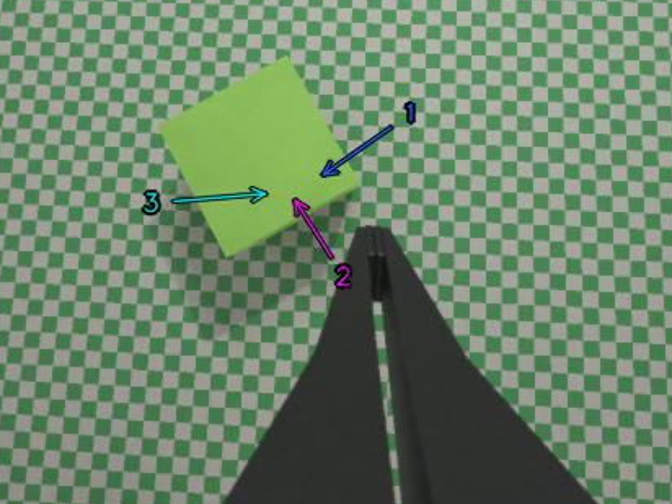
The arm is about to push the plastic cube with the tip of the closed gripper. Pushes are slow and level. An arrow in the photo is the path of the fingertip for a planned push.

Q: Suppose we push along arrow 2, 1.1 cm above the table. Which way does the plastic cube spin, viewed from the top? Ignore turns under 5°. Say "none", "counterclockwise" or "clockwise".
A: none
